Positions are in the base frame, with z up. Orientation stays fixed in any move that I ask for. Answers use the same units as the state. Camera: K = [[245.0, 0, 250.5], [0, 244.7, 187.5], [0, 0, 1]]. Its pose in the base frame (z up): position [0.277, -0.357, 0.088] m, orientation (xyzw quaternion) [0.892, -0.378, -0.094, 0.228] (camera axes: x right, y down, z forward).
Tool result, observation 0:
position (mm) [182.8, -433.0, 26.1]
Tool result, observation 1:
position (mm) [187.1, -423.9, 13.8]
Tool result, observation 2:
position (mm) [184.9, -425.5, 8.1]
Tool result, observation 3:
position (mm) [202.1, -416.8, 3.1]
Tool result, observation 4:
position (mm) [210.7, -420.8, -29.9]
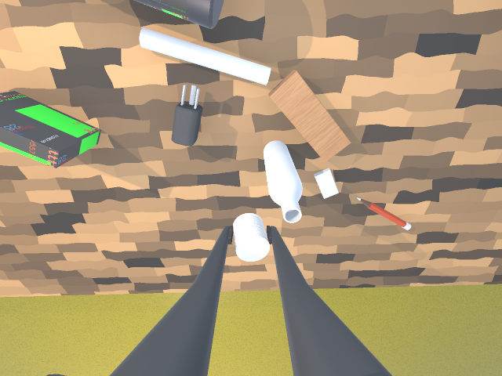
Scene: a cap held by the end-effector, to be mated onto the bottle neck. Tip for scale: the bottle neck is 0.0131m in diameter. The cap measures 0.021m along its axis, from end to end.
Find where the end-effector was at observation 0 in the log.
[182.8, -433.0, 26.1]
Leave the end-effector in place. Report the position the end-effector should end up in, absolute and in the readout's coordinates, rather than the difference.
[210.7, -420.8, -29.9]
